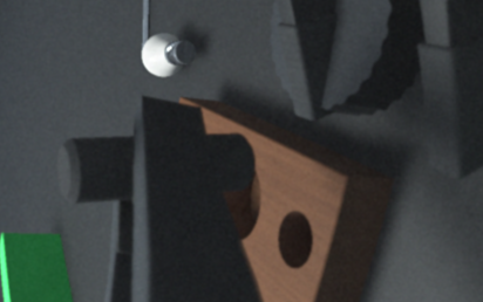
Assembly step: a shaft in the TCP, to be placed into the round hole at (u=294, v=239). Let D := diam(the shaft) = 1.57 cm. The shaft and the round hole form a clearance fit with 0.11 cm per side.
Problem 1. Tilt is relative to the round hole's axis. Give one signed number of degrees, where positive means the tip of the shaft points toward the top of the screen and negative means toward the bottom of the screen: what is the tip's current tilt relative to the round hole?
6
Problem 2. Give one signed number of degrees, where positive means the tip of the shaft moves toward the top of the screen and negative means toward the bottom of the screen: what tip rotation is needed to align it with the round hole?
-6
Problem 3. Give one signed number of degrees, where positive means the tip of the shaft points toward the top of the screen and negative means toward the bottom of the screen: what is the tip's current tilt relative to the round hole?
6
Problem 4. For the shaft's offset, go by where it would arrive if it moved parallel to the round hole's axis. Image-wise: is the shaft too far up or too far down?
Too far up
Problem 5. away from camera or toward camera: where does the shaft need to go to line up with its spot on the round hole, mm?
away from camera, 9 mm
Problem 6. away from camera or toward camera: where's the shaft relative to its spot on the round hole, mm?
toward camera, 9 mm
